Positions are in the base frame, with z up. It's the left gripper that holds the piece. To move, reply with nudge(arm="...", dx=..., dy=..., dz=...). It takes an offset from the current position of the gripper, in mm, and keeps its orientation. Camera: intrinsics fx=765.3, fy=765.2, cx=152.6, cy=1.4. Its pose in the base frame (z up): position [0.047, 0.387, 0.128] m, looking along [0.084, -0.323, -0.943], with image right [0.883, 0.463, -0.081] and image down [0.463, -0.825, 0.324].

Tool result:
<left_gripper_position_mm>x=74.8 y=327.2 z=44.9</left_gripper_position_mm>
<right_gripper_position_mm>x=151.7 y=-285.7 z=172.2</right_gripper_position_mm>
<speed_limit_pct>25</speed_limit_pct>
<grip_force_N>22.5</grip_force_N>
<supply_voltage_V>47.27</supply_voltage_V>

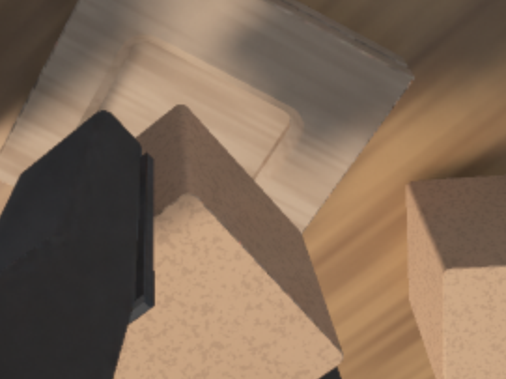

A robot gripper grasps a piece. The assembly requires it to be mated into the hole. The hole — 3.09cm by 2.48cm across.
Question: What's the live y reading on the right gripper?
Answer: -285.7

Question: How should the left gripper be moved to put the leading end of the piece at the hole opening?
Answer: nudge(arm="left", dx=-0.8, dy=-1.2, dz=-23.9)

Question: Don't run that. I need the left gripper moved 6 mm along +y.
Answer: nudge(arm="left", dx=0.0, dy=6.0, dz=0.0)

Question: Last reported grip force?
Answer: 22.5 N
